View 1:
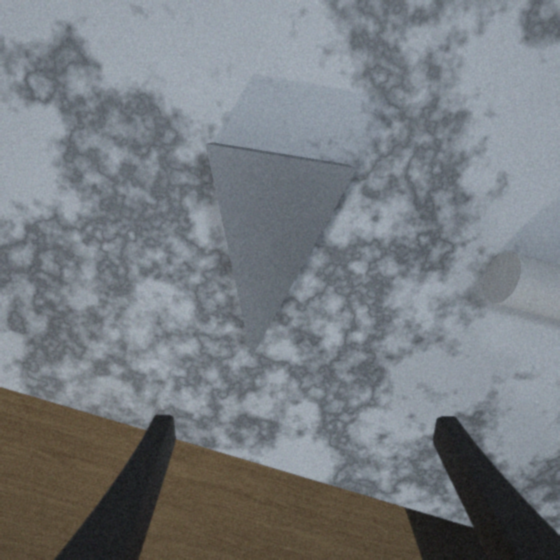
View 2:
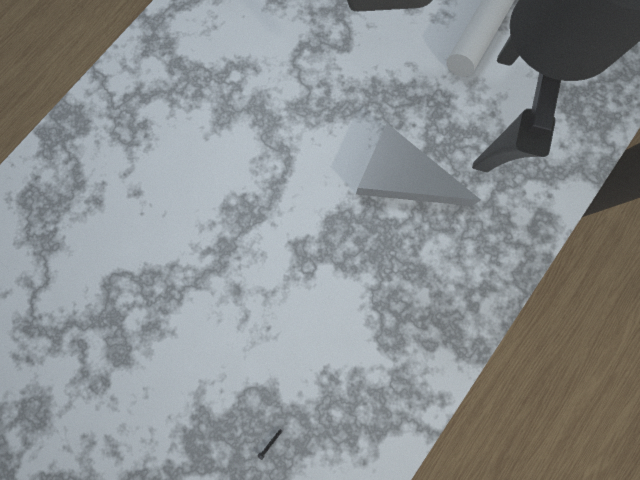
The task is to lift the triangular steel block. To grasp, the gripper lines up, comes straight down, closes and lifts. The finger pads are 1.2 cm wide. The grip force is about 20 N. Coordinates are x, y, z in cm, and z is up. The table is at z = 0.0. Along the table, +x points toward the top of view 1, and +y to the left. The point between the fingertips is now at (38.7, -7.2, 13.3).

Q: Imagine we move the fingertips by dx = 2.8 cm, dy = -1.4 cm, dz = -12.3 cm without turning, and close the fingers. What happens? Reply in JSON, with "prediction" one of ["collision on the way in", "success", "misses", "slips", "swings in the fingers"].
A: {"prediction": "collision on the way in"}
